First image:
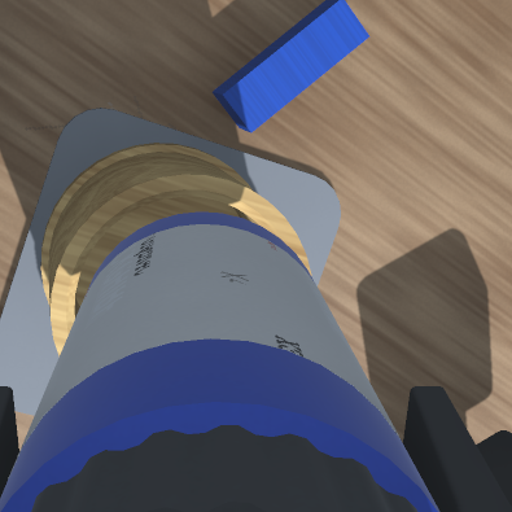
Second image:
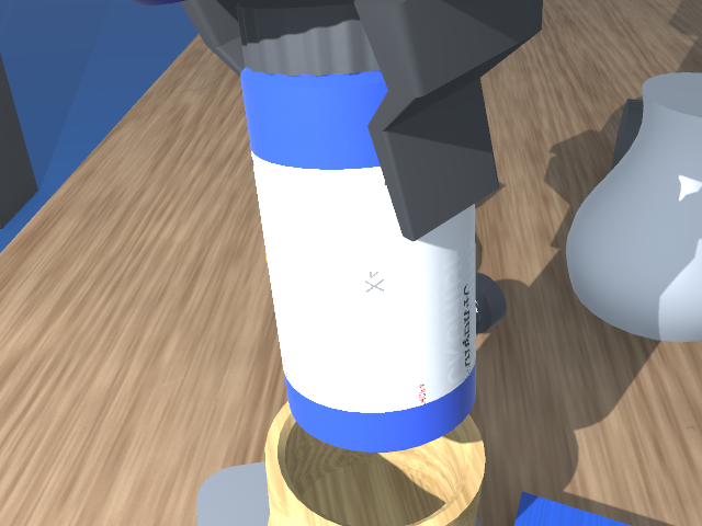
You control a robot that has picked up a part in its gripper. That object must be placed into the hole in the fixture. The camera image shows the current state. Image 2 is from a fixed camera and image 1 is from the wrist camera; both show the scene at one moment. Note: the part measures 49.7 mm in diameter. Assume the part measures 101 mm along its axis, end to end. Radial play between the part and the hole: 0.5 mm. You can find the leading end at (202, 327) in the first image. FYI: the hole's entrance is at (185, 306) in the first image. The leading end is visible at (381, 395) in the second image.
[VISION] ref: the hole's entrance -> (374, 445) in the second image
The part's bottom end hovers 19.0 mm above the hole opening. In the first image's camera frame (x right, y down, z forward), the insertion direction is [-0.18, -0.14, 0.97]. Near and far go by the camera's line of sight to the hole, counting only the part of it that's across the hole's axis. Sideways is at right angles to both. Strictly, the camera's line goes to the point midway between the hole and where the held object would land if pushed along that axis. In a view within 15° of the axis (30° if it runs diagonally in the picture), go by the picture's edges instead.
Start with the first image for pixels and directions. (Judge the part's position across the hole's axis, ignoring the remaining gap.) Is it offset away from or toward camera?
Toward
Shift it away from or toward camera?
Away
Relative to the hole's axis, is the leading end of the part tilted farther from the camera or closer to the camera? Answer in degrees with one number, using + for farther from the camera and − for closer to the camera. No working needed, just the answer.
+5
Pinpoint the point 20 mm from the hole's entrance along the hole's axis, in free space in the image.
(203, 337)
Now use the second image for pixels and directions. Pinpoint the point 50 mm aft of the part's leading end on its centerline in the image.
(368, 222)
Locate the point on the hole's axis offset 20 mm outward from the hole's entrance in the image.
(376, 394)
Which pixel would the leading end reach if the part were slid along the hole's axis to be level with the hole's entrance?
(379, 443)
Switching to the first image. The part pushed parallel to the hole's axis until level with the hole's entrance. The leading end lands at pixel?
(185, 298)
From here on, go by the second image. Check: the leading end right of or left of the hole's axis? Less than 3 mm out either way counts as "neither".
neither
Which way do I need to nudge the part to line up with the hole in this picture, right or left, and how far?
Left, 1 mm
